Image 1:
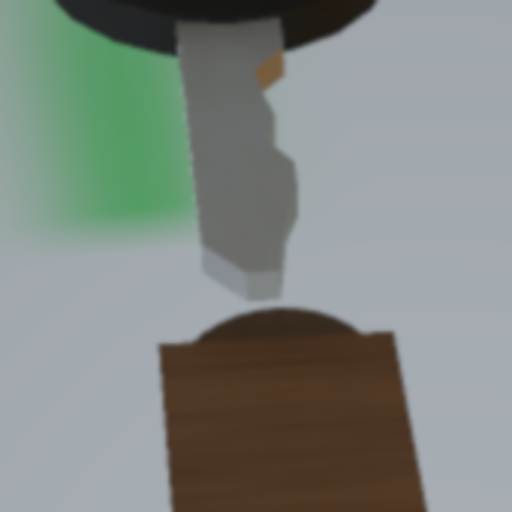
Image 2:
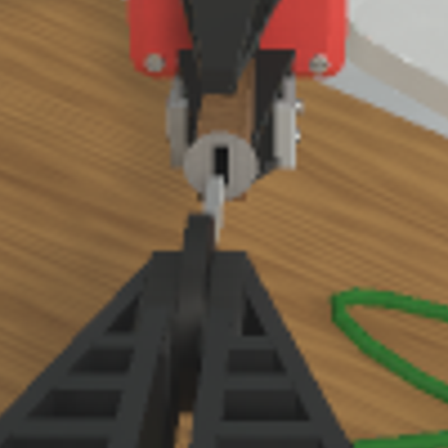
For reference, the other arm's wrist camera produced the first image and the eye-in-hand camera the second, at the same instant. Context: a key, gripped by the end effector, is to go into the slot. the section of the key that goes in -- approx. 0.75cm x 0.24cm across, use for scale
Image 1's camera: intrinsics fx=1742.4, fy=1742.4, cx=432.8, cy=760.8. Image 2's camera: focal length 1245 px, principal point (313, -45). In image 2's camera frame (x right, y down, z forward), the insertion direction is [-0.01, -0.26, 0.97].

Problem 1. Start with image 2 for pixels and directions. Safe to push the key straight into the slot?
Yes. It's lined up and straight, so guide it straight in.
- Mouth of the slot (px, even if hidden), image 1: (278, 392)
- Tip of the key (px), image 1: (263, 286)
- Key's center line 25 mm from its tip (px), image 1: (231, 52)
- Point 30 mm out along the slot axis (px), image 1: (239, 91)
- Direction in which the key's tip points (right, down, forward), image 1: [0.15, 0.83, -0.54]
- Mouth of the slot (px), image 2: (220, 166)
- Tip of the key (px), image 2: (217, 188)
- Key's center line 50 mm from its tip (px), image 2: (193, 347)
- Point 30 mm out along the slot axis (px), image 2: (209, 245)
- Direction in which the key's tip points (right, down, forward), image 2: [-0.01, -0.26, 0.97]
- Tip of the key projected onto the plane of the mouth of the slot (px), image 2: (220, 165)
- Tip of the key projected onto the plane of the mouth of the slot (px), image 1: (277, 391)
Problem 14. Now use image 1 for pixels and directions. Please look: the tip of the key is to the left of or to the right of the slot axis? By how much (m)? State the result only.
0.000 m
